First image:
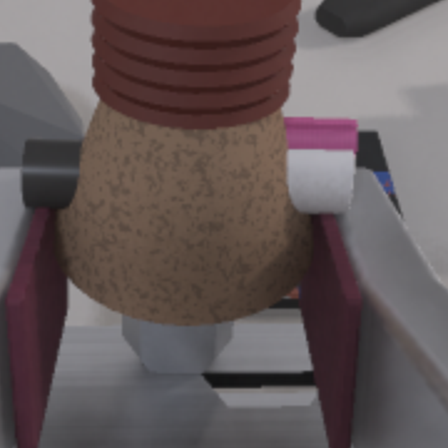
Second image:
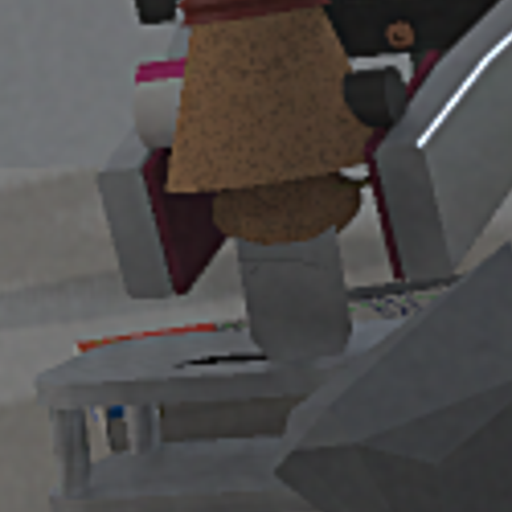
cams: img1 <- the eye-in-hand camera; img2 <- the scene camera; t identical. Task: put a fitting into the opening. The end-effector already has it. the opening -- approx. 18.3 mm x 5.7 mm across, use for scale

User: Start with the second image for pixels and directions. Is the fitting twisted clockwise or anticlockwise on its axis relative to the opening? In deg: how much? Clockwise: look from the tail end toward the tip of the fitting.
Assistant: Clockwise, 1 degree
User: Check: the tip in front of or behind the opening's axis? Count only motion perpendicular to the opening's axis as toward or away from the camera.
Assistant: In front
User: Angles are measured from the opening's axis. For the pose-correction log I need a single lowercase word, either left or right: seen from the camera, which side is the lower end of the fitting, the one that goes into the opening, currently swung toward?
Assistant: right
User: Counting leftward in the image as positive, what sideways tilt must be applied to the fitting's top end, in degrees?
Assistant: -2°
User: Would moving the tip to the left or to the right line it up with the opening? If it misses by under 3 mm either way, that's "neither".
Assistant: Left
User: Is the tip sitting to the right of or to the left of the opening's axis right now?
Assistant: Right
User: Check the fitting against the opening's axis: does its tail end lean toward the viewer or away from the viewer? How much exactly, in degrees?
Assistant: Away, 1 degree
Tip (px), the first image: (176, 364)
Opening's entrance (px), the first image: (267, 388)
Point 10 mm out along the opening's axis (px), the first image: (271, 340)
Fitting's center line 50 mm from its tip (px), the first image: (192, 62)
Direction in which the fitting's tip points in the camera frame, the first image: [-0.05, 0.78, 0.62]
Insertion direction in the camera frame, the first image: [-0.01, 0.78, 0.63]
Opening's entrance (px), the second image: (239, 358)
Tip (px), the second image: (310, 356)
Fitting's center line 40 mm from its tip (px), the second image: (264, 67)
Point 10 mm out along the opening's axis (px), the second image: (230, 287)
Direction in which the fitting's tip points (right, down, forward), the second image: [0.16, 0.99, -0.01]
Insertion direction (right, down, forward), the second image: [0.12, 0.99, 0.00]
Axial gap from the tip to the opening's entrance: 0.4 mm
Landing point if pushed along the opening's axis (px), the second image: (311, 358)
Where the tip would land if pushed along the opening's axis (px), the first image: (176, 366)
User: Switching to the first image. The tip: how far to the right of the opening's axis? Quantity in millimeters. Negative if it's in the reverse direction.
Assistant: -12.6
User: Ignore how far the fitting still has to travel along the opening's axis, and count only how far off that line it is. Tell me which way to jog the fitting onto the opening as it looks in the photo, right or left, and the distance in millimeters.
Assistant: Right, 12.6 millimeters
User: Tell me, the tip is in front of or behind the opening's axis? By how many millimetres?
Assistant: Behind, 3.1 mm
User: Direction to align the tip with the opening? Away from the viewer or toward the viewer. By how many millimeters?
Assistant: Toward, 3.1 mm
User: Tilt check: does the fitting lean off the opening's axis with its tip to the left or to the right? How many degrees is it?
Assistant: Left, 2 degrees
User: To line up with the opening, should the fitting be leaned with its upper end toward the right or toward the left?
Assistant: Its upper end should be leaned toward the left.
